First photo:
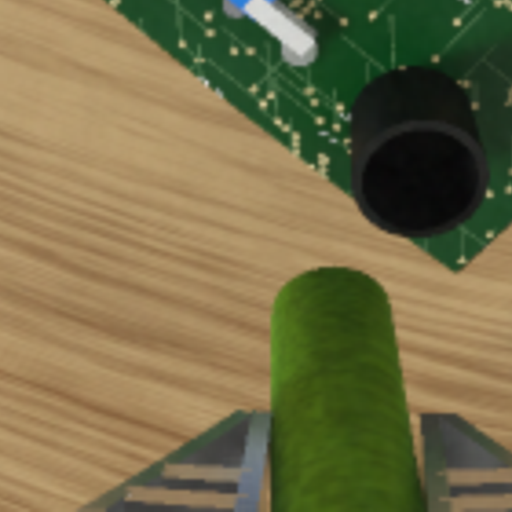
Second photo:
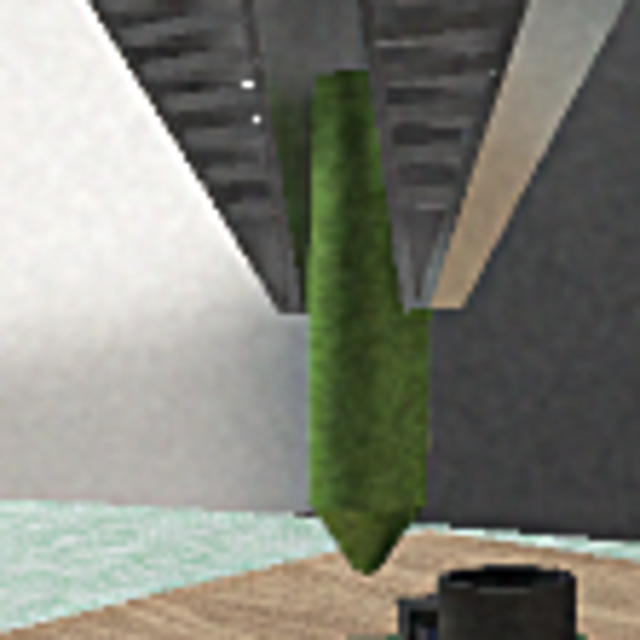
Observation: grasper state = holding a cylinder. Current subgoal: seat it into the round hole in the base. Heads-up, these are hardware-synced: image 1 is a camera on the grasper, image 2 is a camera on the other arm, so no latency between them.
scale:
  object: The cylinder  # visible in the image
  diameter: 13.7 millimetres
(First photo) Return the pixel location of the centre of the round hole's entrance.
[420, 180]
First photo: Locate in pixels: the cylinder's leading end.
[328, 278]
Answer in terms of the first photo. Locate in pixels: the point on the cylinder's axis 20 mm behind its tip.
[336, 372]
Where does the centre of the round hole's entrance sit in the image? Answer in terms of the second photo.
[506, 576]
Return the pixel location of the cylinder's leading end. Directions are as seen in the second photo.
[366, 572]
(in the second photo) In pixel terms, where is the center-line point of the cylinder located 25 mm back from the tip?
[369, 354]
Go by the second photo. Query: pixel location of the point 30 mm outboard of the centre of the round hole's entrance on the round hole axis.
[503, 320]
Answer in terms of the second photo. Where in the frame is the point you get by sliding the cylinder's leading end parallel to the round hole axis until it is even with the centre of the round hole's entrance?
[366, 586]
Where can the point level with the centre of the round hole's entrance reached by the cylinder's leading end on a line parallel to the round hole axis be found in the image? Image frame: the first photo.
[328, 271]
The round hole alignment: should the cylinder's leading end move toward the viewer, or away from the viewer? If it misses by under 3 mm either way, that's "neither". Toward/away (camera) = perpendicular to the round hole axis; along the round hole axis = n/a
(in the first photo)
toward
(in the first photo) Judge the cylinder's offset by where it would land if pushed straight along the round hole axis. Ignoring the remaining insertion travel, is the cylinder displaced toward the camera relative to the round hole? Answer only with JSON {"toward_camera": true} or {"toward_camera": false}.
{"toward_camera": false}
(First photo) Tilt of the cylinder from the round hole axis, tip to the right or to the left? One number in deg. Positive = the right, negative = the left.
-2
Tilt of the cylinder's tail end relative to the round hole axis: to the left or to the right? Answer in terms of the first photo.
right
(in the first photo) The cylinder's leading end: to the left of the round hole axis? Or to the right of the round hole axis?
left
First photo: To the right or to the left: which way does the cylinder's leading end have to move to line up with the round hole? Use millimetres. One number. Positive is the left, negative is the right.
-12
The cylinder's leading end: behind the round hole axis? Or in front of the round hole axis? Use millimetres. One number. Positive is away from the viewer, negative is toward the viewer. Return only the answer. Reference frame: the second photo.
-4
